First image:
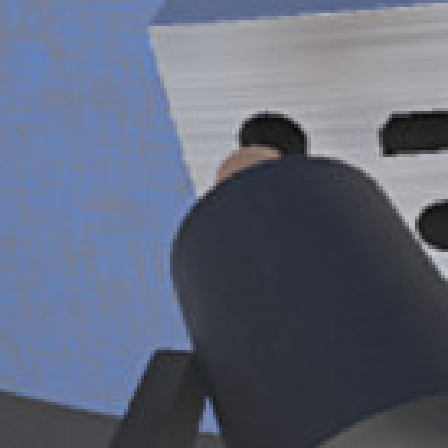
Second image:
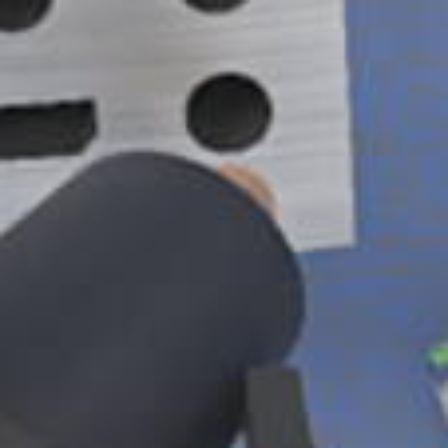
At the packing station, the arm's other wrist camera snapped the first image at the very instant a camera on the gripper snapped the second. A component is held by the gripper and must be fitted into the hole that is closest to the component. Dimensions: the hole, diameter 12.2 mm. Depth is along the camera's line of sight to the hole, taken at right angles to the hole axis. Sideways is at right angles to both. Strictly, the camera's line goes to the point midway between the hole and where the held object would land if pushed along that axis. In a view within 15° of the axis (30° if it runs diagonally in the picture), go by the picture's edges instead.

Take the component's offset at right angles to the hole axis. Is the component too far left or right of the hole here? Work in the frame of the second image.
left
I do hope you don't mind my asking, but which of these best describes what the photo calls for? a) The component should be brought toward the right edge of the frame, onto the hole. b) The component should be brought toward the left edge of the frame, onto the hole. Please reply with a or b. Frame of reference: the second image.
a
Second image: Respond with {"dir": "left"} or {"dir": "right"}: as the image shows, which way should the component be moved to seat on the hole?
{"dir": "right"}
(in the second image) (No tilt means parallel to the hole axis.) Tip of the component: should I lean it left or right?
Left.
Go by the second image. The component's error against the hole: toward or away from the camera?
Away
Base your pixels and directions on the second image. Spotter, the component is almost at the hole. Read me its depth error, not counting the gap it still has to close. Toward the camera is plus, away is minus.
-5.1 mm
